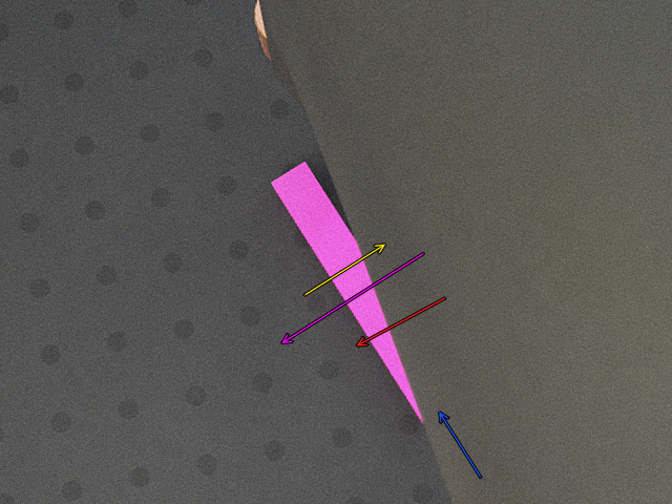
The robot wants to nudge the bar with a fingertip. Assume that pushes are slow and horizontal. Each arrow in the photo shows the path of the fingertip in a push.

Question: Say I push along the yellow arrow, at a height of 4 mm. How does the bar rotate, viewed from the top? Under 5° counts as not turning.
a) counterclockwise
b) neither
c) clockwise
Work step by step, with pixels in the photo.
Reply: The push goes from [305, 294] to [384, 245].
In the photo, it goes mostly right.
The center of mass is at [366, 297].
The push's line passes above the center of mass.
Pushing right, above the center of mass, turns it clockwise.
Answer: c
